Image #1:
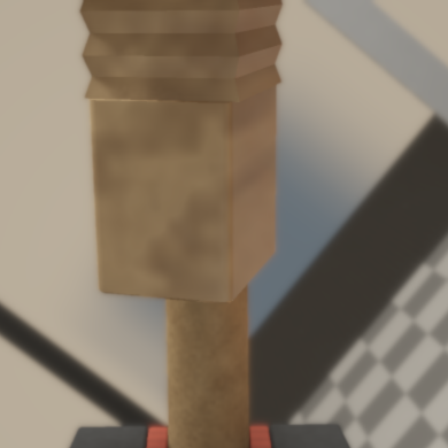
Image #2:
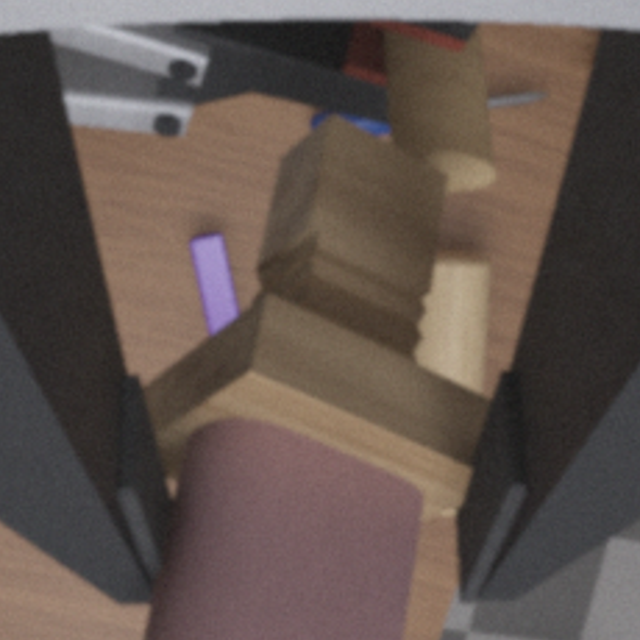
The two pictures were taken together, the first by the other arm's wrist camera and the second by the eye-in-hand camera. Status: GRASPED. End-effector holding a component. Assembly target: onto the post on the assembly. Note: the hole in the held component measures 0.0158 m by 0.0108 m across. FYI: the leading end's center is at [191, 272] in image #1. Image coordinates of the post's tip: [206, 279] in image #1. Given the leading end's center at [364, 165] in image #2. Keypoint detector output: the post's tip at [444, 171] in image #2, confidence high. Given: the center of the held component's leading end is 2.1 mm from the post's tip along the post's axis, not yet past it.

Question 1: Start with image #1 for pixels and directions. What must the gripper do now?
Tilt the component's back end 10.9° further from the camera, pivoting on its leading end. Turn it 17.4° anticlockwise, as seen from its back end. Shift the component 1.6 mm to the right and 11.8 mm further from the camera. Then push it straight on.
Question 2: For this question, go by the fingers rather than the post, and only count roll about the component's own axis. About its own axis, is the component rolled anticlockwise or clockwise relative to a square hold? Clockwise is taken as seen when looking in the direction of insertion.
clockwise
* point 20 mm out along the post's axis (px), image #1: [204, 103]
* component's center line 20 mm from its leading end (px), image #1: [188, 74]
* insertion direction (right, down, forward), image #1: [0.02, 0.99, 0.12]
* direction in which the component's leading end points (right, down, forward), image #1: [0.02, 0.95, 0.31]
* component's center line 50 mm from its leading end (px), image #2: [300, 507]
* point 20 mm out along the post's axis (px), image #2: [453, 298]
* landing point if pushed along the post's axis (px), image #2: [363, 153]
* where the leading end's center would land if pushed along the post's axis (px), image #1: [192, 292]
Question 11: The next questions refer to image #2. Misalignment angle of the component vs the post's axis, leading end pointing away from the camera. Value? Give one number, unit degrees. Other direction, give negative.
3.7
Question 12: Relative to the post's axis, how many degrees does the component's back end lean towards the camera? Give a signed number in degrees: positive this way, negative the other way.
3.7
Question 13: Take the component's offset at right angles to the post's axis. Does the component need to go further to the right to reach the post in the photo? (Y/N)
Y
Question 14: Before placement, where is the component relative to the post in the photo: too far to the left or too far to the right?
It's too far to the left.
